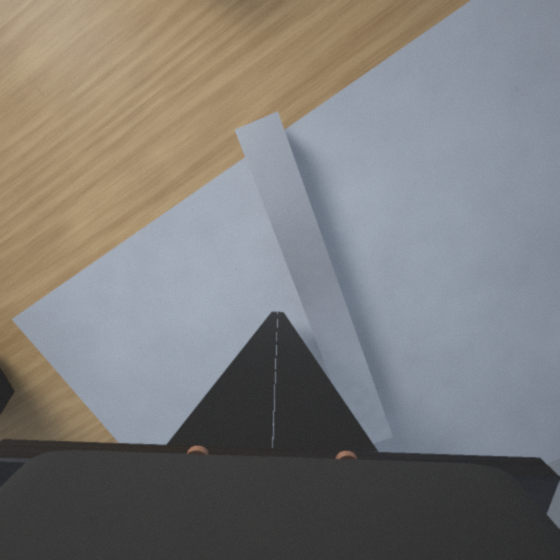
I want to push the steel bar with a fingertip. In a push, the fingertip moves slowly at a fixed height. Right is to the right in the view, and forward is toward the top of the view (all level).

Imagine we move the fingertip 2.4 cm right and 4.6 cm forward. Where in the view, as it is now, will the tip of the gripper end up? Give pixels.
[315, 243]

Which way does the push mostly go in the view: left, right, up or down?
up

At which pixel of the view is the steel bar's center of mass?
[320, 296]

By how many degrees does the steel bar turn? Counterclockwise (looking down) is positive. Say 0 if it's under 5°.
-12

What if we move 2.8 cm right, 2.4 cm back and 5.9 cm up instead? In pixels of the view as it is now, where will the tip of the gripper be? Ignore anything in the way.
[337, 407]

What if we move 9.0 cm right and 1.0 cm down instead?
[407, 310]

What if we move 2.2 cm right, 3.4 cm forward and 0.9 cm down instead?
[311, 261]
